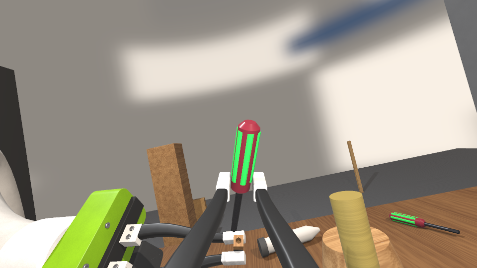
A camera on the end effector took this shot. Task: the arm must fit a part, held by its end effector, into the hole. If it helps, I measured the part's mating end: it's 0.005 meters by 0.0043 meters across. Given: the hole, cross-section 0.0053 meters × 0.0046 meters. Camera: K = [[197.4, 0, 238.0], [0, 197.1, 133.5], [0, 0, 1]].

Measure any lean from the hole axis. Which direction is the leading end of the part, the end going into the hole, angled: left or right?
left

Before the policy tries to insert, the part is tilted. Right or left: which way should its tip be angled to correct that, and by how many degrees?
Right, 6 degrees

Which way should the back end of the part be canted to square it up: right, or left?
It should be canted left.

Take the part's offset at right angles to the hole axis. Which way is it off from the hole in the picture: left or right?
Left

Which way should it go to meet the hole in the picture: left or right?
Right

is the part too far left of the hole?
yes

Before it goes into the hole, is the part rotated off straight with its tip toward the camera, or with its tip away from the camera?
It's rotated with its tip toward the camera.

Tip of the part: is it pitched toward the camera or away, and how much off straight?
Toward, 16°
